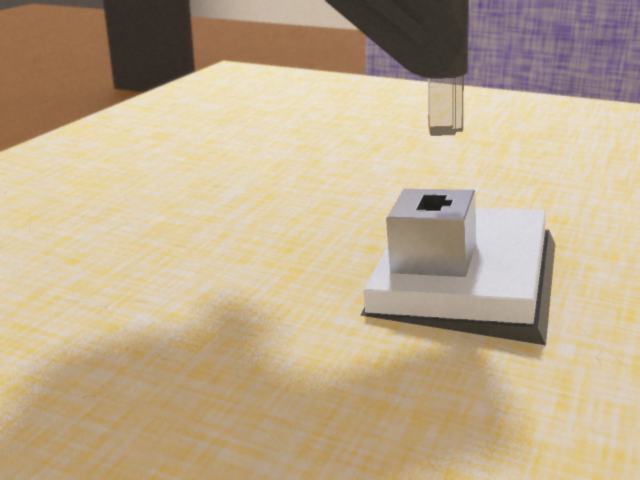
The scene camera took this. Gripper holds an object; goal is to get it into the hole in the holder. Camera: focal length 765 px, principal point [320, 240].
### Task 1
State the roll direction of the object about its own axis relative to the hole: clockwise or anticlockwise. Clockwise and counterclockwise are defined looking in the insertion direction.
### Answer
Anticlockwise
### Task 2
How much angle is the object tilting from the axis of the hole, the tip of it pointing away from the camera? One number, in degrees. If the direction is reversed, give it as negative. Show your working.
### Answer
If it were straight, the object would be seen about 73° from end-on
It's seen about 77° from end-on
Its back end leans 77 - 73 = 4° further from the camera, so its tip points nearer to the camera
Final answer: -4
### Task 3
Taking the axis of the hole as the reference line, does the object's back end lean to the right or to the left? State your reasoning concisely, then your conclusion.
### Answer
Tip at [441, 130]
30 mm back along its center line: [441, 14]
If it were straight, that would be at [437, 15]
The difference has a component of 4.8 px to the right
At about 4.03 px/mm, that's 4.8 / 4.03 = 1.2 mm
Its back end leans asin(1.2 / 30) = 2° that way, so its tip points to the left
Final answer: Right
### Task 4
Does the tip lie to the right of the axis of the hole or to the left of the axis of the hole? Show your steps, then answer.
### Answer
Tip at [441, 130], hole at [431, 202]
Gap along the axis ≈ 20.2 mm
Pushed straight in, it lands at [444, 201]
Its miss has a component of 12.4 px to the right
Scale that way ≈ 3.65 px/mm
Offset = 12.4 / 3.65 = 3.4 mm
Final answer: Right
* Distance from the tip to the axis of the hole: 3.5 mm
